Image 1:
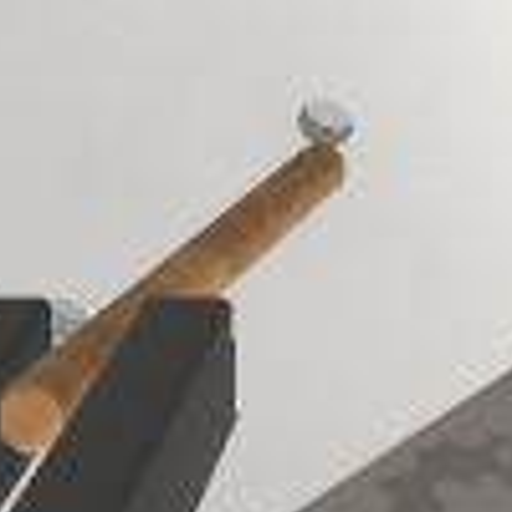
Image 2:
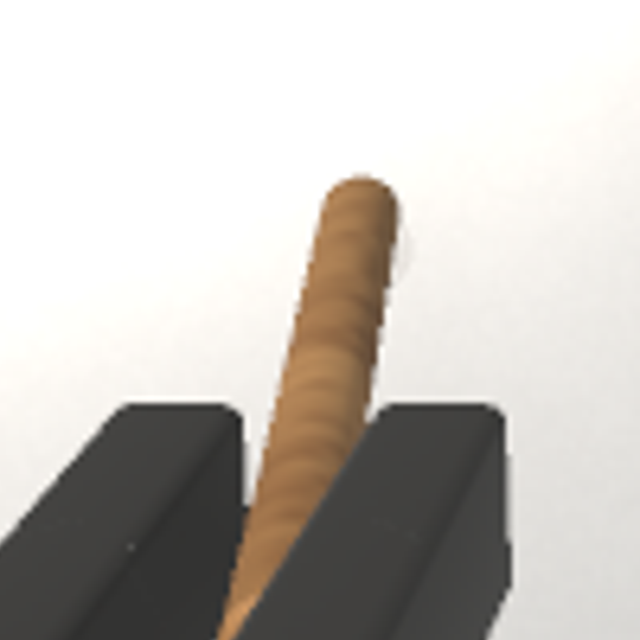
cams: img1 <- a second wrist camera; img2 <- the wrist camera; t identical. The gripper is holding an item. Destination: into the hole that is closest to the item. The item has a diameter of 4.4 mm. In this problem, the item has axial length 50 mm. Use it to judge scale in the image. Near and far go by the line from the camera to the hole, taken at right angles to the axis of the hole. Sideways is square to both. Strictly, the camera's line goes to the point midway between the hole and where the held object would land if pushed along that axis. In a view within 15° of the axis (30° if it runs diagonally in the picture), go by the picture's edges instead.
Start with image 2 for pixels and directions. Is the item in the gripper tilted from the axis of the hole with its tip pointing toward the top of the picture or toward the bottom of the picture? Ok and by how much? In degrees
up, 16°
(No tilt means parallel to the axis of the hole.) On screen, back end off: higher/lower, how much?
Lower, 16°
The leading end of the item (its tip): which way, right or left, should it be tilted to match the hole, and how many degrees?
Right, 6°
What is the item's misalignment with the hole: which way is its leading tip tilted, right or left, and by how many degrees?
Left, 6 degrees
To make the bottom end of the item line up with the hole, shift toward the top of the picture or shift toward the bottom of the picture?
down
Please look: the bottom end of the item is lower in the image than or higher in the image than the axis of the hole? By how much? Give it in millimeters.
higher, 2.6 mm
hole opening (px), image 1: [325, 123]
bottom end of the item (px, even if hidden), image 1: [322, 166]
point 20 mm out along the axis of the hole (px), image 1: [262, 264]
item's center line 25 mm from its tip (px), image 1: [201, 269]
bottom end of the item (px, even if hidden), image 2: [361, 210]
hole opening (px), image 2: [372, 251]
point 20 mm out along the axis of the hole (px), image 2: [306, 288]
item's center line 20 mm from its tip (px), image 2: [333, 347]
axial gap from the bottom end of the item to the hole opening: 2.7 mm
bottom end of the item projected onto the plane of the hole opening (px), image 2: [369, 206]
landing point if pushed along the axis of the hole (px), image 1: [330, 149]
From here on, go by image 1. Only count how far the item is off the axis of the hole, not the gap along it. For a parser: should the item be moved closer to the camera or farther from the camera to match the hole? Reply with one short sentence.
It should be moved closer to the camera.
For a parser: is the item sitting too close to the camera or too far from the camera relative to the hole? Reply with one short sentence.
It is too far from the camera.
